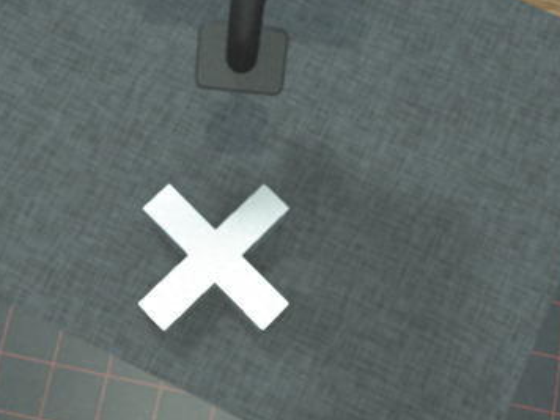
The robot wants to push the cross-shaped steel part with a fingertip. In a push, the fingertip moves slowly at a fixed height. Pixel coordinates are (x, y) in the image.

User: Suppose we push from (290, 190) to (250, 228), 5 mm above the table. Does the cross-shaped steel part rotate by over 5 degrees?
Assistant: No.
